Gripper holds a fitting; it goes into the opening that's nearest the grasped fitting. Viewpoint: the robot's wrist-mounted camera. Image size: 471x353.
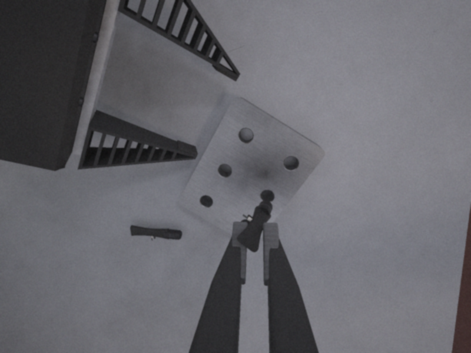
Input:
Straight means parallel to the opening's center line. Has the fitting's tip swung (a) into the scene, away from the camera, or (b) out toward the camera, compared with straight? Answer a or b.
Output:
a
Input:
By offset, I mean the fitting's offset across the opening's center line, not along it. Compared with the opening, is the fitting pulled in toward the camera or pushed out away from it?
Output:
Pulled in
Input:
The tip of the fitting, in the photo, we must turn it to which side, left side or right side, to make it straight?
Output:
left
